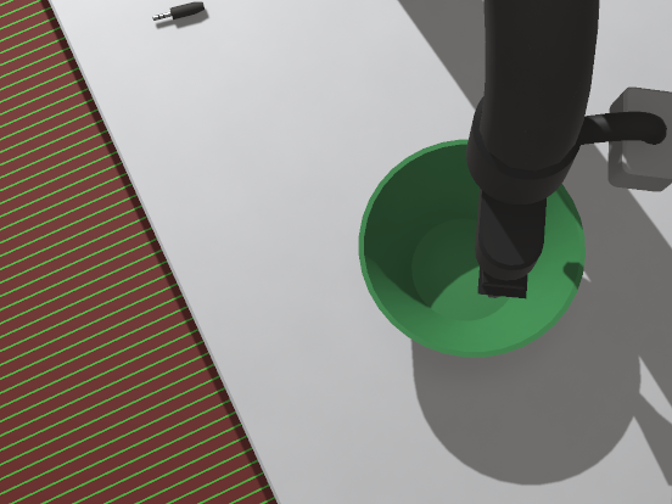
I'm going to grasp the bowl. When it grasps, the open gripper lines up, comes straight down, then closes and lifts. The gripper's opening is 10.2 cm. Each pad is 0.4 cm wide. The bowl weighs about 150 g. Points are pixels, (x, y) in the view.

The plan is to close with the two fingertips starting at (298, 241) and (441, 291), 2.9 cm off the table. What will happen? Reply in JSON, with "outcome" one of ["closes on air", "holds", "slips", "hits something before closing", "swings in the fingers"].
{"outcome": "swings in the fingers"}
